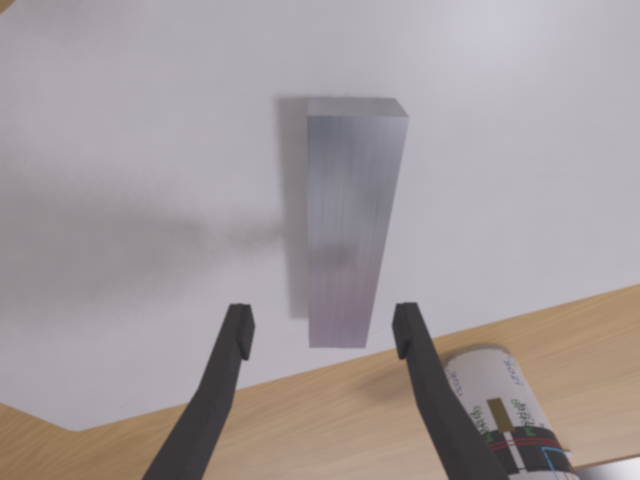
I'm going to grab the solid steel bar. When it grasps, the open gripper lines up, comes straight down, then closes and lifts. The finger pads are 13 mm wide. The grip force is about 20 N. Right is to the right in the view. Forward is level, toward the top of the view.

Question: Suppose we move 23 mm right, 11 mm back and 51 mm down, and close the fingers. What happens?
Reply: A finger hits the solid steel bar on the way in.
